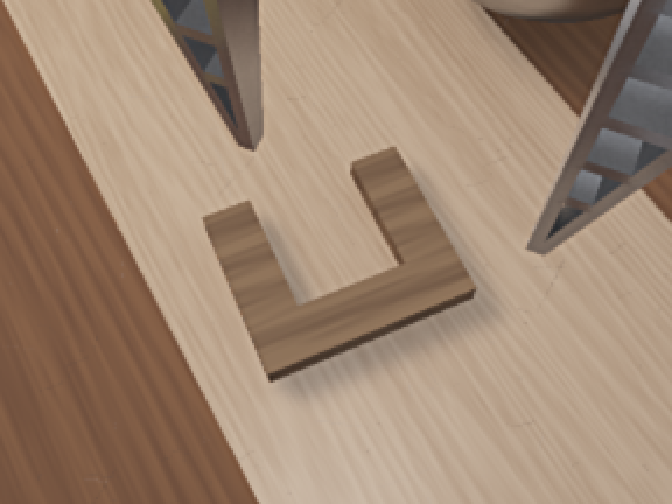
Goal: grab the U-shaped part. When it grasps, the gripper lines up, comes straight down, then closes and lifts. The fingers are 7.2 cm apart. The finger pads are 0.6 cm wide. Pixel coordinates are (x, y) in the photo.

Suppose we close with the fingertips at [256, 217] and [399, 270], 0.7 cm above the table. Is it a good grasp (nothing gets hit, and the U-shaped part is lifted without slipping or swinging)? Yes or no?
No
